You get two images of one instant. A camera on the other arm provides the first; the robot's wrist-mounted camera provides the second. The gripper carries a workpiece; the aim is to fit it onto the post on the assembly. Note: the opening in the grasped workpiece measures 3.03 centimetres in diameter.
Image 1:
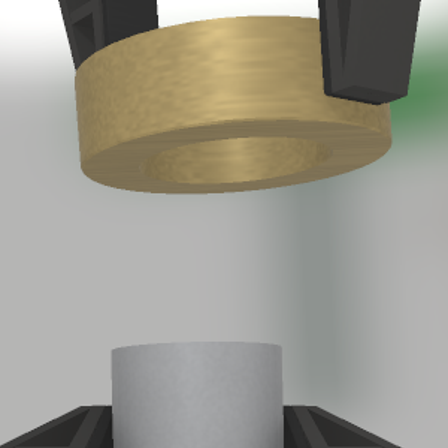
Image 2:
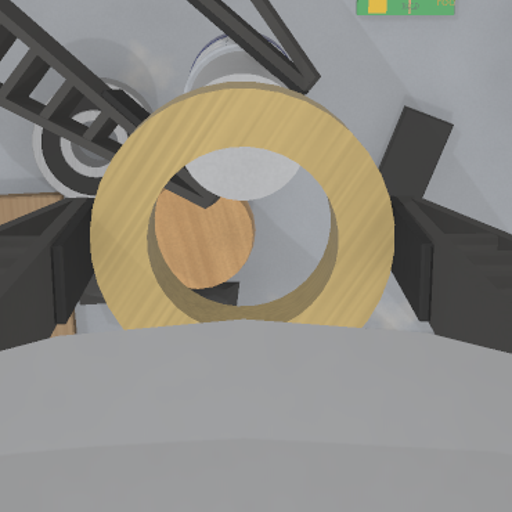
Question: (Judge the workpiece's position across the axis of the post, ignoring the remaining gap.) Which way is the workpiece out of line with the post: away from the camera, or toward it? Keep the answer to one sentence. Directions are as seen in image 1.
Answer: It is out of line away from the camera.
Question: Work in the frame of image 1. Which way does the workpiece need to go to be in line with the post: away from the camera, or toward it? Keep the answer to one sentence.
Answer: It needs to go toward the camera.
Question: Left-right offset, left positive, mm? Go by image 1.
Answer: -6.7 mm
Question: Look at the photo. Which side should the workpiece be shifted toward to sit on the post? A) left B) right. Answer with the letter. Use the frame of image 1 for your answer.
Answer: A
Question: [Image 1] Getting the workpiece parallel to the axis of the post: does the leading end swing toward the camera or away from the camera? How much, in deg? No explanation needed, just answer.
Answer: Toward, 2°
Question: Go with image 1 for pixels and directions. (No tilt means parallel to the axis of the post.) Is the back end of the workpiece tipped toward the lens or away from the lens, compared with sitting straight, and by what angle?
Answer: Toward the lens, 2°
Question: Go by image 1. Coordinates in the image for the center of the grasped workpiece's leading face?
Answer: (235,162)
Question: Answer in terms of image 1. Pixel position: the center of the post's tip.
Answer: (196,349)
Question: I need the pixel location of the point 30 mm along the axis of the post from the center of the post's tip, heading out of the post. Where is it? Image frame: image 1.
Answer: (192,150)
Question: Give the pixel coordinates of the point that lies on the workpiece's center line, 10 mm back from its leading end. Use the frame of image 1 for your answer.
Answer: (231,97)
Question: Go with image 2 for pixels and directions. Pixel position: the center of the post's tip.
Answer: (242,138)
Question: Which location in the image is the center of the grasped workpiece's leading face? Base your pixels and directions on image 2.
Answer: (242,222)
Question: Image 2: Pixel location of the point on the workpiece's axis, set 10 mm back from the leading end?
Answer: (242,236)
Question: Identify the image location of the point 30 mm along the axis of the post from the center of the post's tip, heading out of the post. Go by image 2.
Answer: (243,173)
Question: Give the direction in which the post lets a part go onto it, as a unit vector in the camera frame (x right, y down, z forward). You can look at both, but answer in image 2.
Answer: [-0.02, -0.30, 0.96]
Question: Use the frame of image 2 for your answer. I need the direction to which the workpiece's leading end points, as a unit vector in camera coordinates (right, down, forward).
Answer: [-0.02, -0.24, 0.97]
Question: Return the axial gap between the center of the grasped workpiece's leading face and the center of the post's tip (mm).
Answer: 29.5 mm
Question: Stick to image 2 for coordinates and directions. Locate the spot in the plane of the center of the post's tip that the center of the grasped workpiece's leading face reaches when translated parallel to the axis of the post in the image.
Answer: (242,180)
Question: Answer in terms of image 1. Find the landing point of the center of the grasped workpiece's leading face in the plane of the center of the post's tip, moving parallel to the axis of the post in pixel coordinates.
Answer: (239,351)
